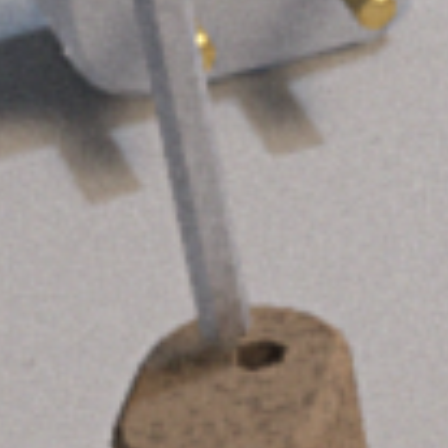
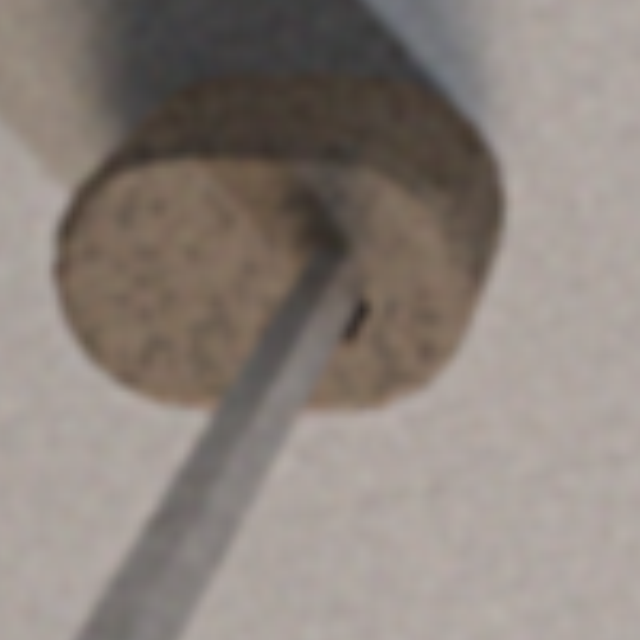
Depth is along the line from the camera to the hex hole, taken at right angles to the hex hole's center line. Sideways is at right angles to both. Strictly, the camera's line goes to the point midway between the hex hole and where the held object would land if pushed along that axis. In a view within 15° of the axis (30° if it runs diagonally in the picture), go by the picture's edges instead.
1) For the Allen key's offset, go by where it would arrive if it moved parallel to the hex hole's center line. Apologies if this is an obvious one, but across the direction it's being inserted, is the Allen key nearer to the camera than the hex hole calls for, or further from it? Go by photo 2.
nearer
